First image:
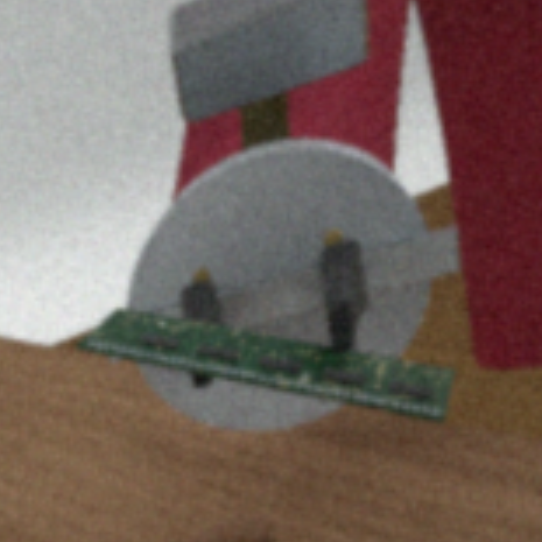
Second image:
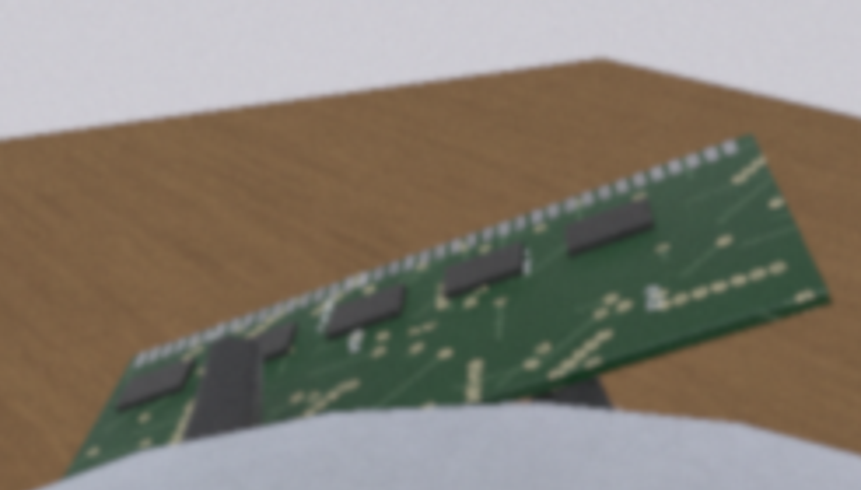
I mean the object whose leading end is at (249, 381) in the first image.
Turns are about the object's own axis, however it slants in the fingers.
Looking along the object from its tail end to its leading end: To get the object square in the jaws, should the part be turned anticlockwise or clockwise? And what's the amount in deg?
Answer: 26° clockwise
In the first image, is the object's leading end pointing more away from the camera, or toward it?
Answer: toward
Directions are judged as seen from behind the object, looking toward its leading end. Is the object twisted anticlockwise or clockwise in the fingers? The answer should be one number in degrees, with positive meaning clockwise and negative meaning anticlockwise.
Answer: -26
